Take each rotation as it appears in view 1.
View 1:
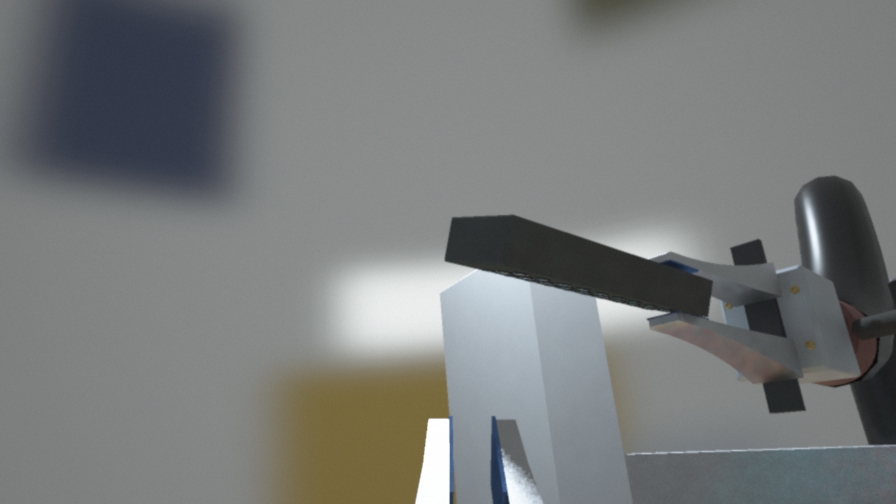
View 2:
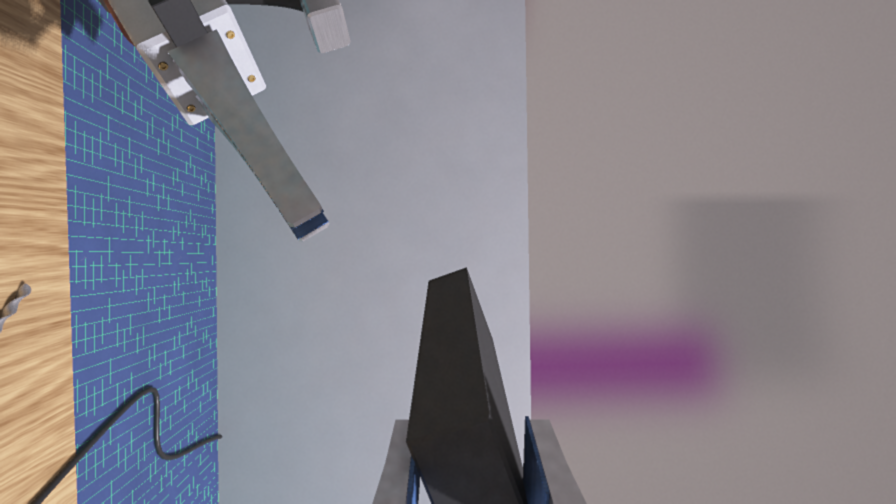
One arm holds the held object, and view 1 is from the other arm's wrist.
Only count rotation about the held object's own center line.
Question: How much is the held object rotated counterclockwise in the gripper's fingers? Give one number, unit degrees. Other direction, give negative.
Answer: -20

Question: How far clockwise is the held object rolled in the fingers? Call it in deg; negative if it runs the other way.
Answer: 20
